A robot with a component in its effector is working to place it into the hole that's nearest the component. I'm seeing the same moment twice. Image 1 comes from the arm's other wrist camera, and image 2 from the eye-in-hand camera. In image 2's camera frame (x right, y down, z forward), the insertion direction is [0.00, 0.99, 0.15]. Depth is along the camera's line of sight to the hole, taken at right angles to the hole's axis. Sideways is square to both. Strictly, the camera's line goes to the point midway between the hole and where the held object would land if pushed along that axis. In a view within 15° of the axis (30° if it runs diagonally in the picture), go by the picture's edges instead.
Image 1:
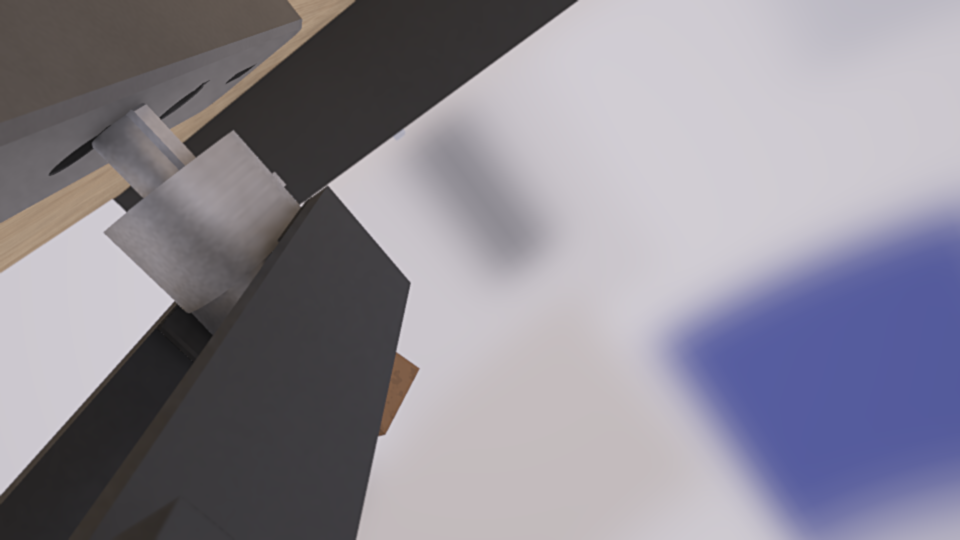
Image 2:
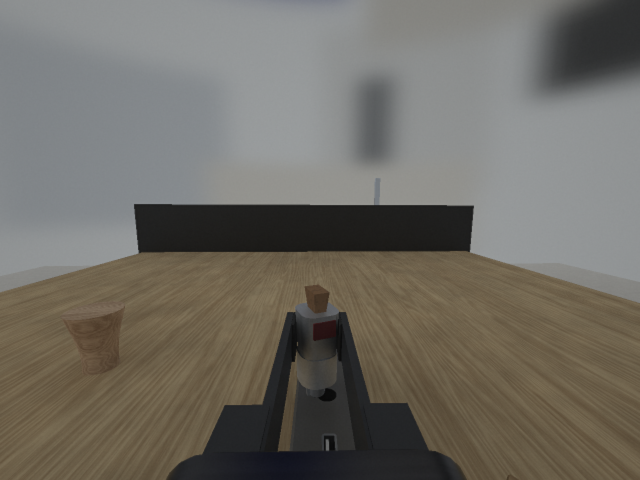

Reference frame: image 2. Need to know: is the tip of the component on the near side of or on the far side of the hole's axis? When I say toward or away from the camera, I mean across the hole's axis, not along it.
far side
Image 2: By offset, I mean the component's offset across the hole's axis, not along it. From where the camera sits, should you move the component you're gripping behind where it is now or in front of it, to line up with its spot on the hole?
In front
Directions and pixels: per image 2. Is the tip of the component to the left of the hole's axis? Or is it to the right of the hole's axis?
left
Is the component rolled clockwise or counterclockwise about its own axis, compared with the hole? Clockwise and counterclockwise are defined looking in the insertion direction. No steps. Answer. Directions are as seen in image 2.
counterclockwise
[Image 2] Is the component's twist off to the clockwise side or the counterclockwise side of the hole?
counterclockwise
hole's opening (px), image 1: [82, 151]
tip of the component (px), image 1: [118, 125]
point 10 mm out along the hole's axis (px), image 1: [136, 205]
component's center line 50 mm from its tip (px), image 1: [345, 362]
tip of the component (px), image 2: [316, 391]
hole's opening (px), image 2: [326, 394]
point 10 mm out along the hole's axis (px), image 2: [326, 378]
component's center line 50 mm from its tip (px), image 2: [316, 309]
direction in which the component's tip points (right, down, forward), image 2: [0.00, 0.99, 0.15]
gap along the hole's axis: 0.0 cm
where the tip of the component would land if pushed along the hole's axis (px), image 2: [316, 392]
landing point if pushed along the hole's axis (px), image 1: [117, 124]
